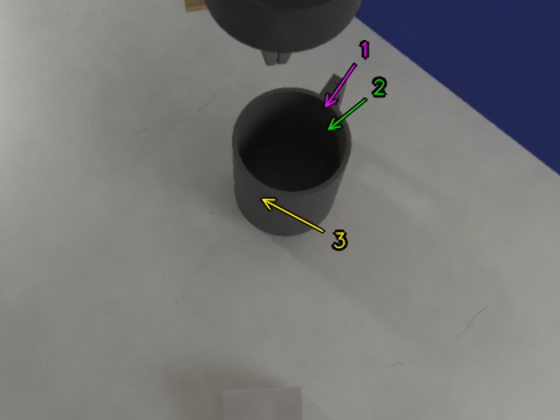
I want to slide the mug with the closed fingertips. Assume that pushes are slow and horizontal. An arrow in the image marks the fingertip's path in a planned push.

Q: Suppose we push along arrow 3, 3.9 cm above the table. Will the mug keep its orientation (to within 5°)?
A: No

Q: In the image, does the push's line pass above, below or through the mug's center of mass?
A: Below it

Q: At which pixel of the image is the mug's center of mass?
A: [291, 163]

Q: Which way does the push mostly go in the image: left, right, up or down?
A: left
